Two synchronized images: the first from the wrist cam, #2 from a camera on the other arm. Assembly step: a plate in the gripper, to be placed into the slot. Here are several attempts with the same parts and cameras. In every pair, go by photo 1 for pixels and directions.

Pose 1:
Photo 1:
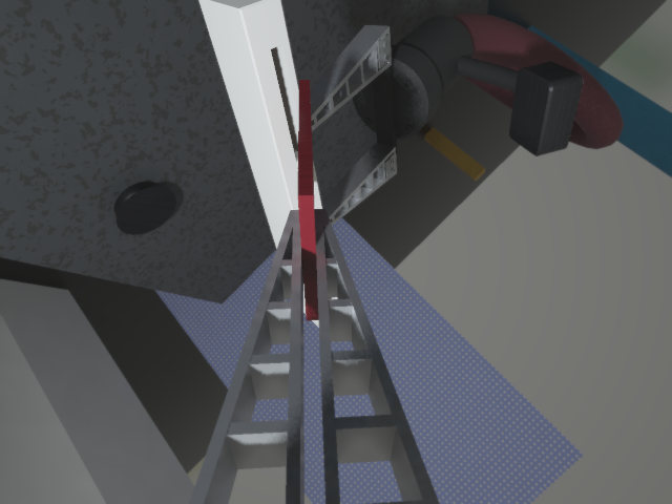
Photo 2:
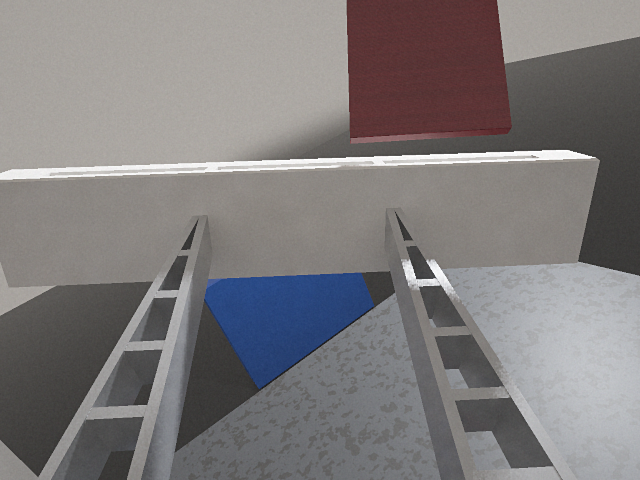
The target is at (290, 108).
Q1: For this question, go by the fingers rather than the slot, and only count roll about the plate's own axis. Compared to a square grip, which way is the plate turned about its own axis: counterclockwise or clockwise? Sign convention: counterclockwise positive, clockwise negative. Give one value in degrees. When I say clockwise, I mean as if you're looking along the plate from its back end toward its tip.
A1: 0
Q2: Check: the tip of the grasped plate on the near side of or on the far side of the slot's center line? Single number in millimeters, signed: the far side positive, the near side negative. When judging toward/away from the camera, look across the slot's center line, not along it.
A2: 10
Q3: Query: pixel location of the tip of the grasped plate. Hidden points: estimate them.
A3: (307, 137)
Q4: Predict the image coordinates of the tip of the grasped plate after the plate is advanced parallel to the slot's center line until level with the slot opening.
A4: (297, 131)
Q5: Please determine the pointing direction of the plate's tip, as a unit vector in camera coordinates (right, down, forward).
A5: [-0.05, -0.66, 0.75]

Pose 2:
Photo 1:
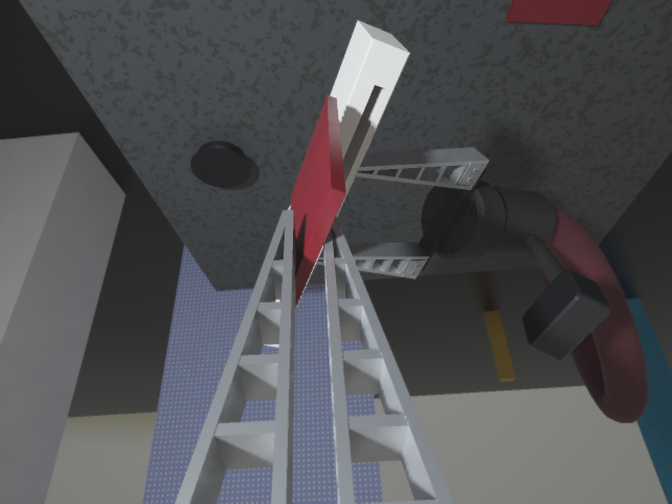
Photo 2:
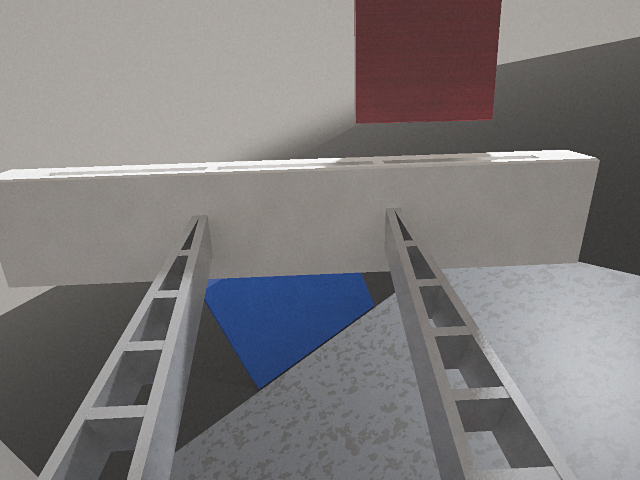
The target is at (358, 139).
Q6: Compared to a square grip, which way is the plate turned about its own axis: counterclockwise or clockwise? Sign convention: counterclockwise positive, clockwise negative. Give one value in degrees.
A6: -21
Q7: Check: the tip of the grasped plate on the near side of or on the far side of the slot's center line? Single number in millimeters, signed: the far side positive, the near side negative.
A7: -8
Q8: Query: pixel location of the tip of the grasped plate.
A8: (312, 149)
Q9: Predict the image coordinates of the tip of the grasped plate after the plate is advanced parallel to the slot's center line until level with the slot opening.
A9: (310, 139)
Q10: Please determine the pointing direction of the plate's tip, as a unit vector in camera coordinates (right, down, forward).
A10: [-0.02, -0.59, 0.81]

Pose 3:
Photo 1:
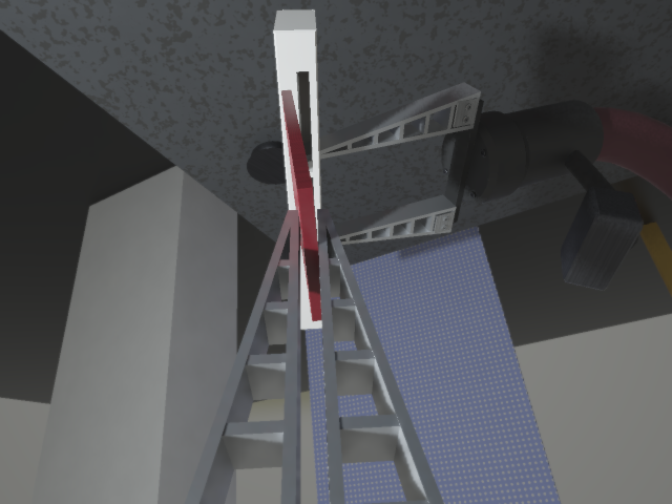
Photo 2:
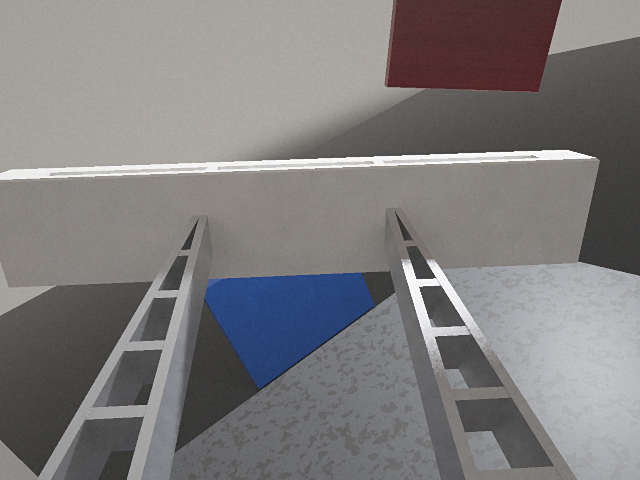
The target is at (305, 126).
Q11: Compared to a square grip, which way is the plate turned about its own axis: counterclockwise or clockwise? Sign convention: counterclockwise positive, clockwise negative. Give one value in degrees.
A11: 2
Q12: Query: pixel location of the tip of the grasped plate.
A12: (292, 146)
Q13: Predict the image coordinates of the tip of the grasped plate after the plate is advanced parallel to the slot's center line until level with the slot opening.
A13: (293, 125)
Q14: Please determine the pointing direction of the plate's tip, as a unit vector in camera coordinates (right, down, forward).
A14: [-0.14, -0.60, 0.78]

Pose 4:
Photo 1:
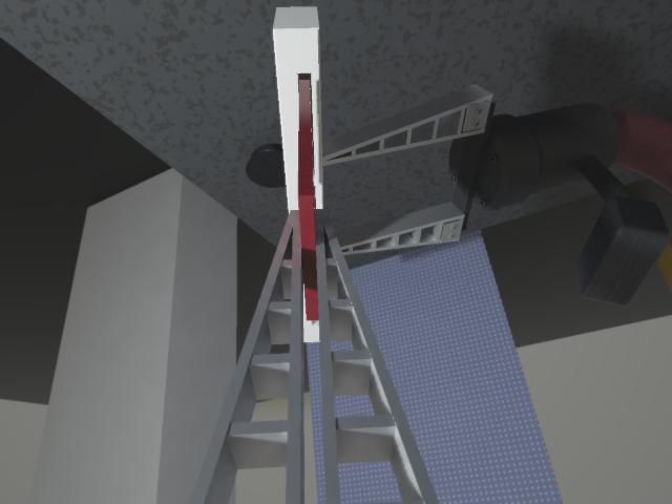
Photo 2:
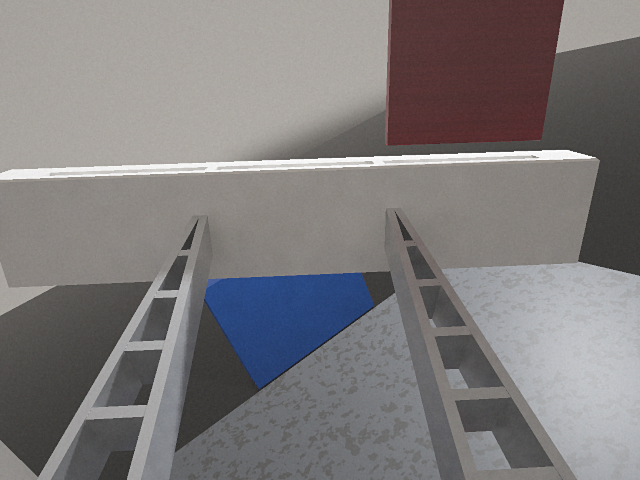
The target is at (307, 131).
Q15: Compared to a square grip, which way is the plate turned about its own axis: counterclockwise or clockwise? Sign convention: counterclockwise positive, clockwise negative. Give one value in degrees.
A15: 0
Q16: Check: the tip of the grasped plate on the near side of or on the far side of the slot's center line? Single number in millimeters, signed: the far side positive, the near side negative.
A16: 0
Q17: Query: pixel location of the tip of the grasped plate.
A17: (307, 137)
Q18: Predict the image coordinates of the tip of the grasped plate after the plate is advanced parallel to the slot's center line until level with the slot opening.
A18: (307, 131)
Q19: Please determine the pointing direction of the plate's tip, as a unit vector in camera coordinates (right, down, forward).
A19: [-0.05, -0.66, 0.75]

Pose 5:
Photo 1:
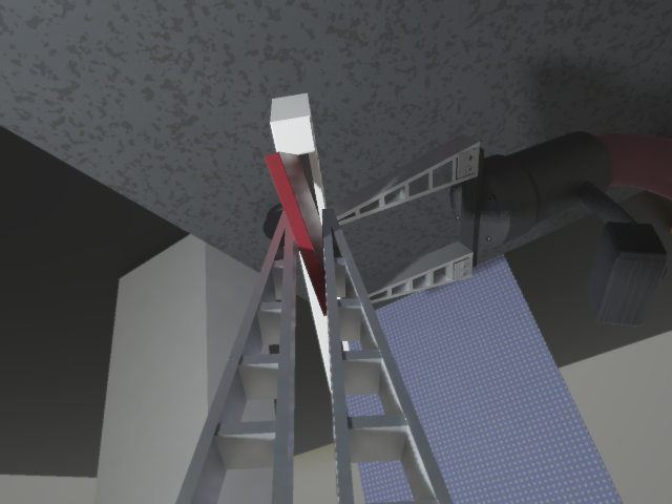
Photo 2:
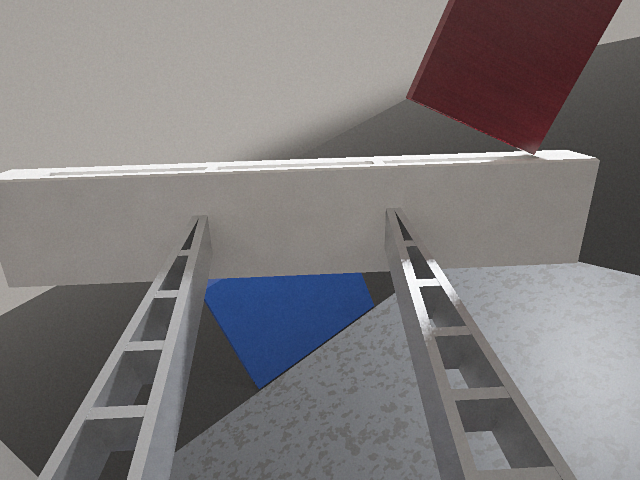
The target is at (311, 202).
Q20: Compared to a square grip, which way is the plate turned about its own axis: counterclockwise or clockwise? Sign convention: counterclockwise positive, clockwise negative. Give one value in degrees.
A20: 17
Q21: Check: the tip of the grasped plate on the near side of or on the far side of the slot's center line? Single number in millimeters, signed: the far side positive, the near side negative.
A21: -3
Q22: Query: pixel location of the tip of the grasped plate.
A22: (310, 206)
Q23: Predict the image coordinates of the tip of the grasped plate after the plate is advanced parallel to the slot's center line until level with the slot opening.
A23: (310, 197)
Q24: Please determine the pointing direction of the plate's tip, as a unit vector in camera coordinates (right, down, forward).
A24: [-0.02, -0.22, 0.98]

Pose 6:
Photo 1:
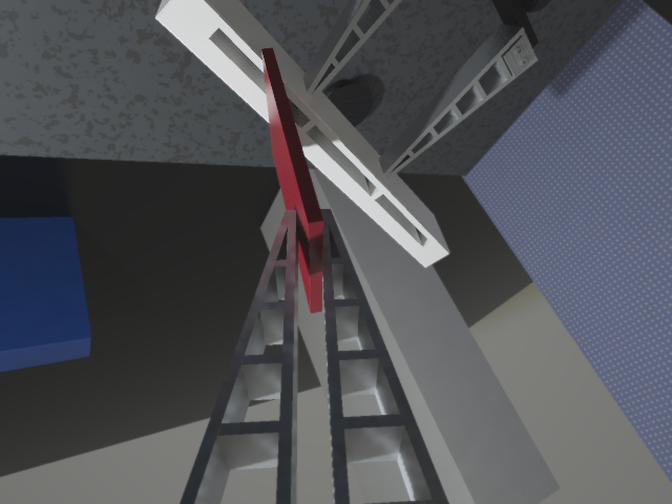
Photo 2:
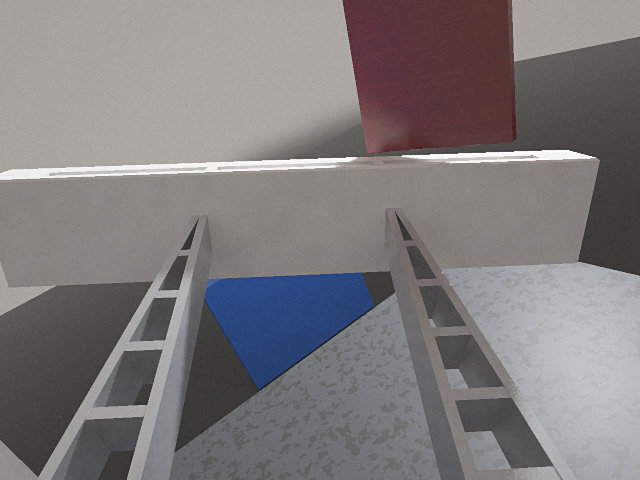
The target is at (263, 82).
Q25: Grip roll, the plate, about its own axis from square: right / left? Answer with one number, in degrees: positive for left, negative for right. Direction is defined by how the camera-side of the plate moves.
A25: -1
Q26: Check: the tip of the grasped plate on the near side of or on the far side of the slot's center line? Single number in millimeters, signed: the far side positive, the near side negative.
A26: 9
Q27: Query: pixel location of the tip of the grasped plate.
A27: (272, 106)
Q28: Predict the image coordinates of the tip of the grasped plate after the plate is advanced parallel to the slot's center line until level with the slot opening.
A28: (272, 101)
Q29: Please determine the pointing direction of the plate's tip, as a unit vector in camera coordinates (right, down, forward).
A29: [-0.23, -0.80, 0.55]
